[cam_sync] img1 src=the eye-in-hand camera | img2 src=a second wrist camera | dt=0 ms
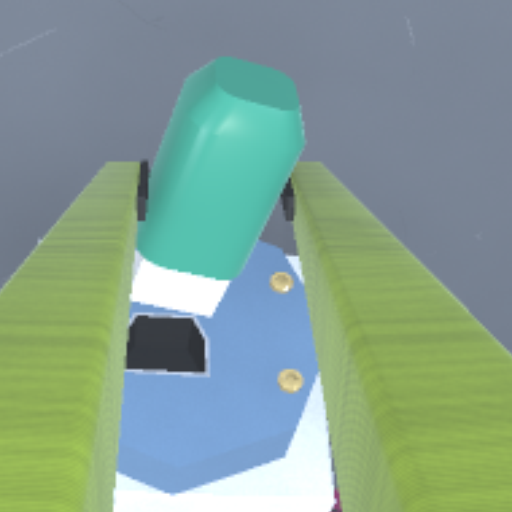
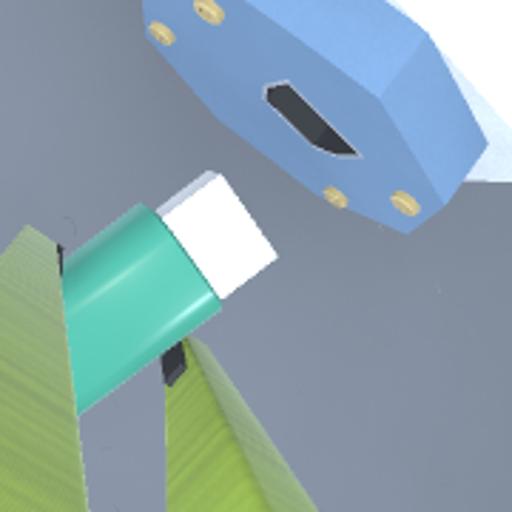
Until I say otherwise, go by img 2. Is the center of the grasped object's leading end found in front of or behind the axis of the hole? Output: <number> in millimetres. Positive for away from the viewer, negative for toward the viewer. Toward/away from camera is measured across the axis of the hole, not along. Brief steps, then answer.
Img 2: leading end at [239, 210], hole at [306, 121]
Img 1: leading end at [168, 284], hole at [164, 343]
Let g be the gap along the axis, d the offset away from img 2's camera, and s the offset to the right in img 2
s ≈ 0.5 mm
In img 2 it looks 19.6 mm out along the axis: 0.95 g + 0.31 d = 19.6
In img 1 it looks 12.0 mm out along the axis: 0.57 g + 0.75 d - 0.33 s = 12.0
Solving: g = 20.4 mm, d = 0.7 mm
=> 0.7

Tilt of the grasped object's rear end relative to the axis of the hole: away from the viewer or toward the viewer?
away

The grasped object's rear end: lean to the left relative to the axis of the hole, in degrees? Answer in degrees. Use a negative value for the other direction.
14
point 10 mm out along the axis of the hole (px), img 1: [168, 317]
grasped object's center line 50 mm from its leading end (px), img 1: [256, 83]
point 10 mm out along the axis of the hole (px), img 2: [273, 163]
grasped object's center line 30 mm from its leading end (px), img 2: [102, 313]
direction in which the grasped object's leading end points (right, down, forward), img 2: [0.80, -0.60, -0.03]
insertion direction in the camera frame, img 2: [0.63, -0.77, 0.03]
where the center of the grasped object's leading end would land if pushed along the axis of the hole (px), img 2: [307, 123]
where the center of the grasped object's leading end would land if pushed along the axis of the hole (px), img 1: [161, 341]

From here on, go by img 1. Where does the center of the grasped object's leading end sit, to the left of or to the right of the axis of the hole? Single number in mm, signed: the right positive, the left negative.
-0.7
